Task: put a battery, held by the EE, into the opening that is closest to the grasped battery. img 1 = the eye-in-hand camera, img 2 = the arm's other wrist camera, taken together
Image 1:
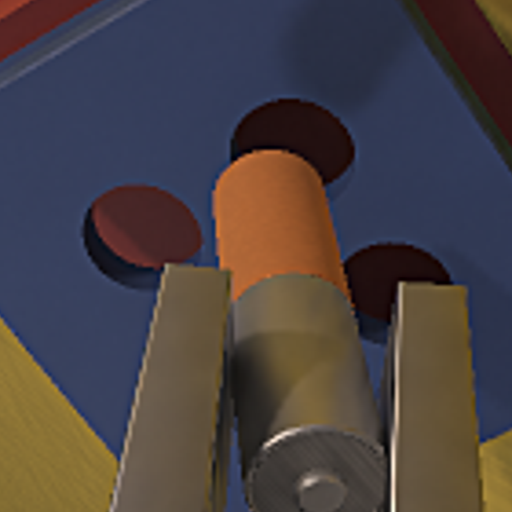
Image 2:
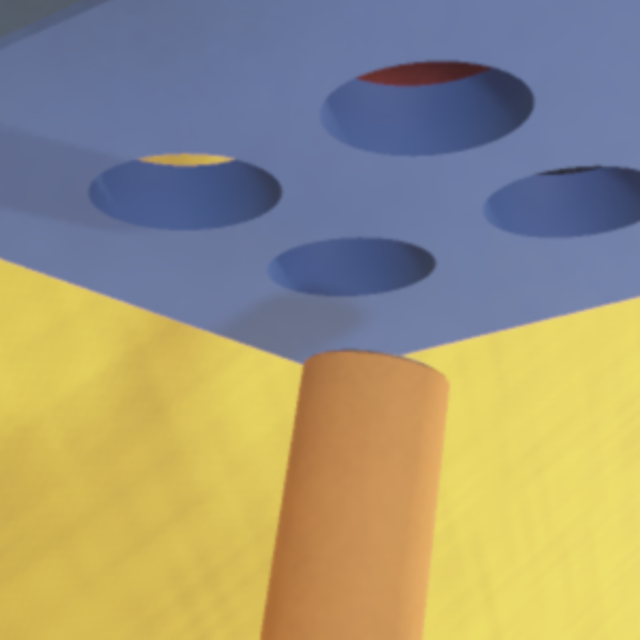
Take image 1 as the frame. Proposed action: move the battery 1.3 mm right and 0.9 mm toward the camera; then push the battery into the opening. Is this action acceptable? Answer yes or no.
No. Swing the battery's tail end 10° left, pivoting on its leading end. Then make that move, and guide it straight in.
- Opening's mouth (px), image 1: [292, 156]
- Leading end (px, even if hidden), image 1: [269, 198]
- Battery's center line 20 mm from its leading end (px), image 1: [287, 309]
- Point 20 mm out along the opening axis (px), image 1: [270, 255]
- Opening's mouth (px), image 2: [351, 268]
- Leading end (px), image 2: [376, 370]
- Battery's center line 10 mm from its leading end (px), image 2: [357, 514]
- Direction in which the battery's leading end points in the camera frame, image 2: [0.15, -0.87, 0.46]
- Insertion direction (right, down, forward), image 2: [-0.04, -0.88, 0.47]
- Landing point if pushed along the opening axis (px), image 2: [370, 264]
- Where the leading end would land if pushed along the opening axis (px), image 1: [277, 161]

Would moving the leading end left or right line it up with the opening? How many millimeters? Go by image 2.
1.4 mm left

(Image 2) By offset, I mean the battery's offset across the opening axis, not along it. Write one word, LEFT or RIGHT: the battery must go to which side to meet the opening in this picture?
LEFT
